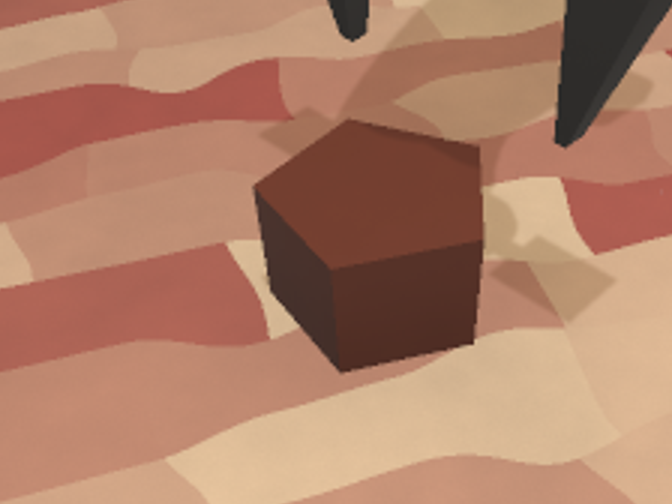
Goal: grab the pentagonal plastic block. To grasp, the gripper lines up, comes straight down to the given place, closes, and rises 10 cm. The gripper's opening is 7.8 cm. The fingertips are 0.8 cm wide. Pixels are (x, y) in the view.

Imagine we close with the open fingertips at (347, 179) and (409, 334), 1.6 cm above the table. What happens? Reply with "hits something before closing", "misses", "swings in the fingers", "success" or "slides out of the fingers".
success
